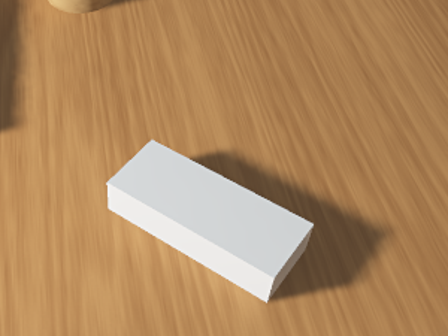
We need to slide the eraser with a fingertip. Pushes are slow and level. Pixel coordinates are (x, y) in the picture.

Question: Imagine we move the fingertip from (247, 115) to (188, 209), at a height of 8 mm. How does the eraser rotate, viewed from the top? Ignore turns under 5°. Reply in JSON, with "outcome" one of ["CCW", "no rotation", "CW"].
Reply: {"outcome": "CCW"}
